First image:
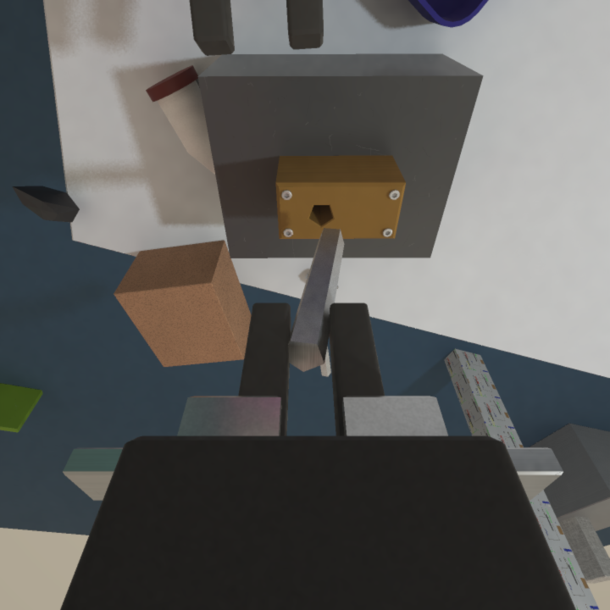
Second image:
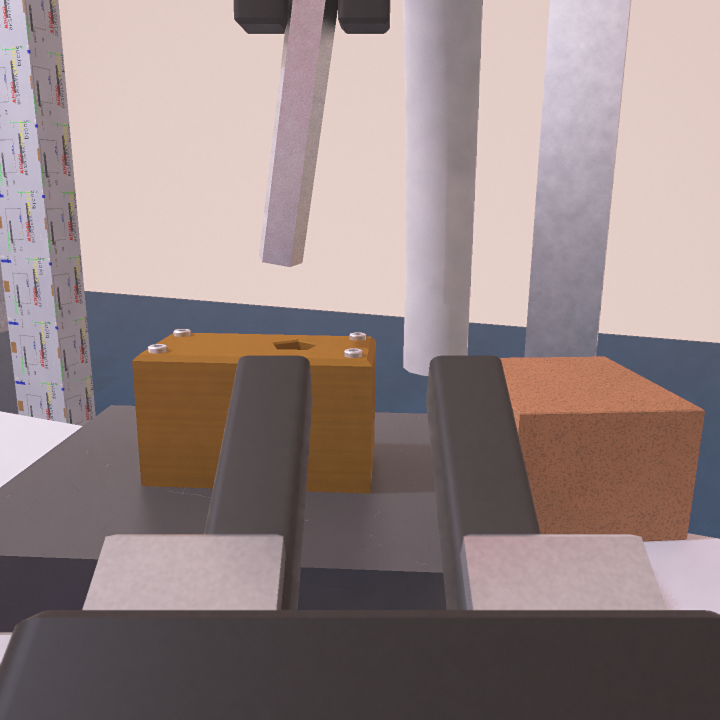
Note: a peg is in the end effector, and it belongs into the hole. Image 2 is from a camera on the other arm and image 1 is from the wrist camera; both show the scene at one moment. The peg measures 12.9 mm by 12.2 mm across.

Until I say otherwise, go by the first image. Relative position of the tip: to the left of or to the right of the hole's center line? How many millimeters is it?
Right, 4.1 mm

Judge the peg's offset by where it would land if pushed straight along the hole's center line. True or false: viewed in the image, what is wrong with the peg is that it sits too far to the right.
True

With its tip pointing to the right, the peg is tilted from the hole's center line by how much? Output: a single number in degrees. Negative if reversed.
9

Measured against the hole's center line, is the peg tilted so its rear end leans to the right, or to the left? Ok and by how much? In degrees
Left, 9°

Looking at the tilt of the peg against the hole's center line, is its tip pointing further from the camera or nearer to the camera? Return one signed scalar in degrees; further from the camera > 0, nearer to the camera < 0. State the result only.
8
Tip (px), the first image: x=331, y=239
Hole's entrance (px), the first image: x=321, y=215
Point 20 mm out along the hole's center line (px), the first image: x=322, y=234
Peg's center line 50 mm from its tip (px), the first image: x=317, y=296
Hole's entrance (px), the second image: x=295, y=344
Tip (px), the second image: x=279, y=260
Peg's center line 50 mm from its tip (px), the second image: x=303, y=74
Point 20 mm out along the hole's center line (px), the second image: x=294, y=277
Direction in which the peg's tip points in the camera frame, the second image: [-0.17, 0.92, 0.36]
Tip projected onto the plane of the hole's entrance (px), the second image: x=281, y=345
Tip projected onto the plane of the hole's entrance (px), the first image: x=328, y=214

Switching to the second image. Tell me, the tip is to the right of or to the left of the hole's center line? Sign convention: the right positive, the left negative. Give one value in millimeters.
-4.1
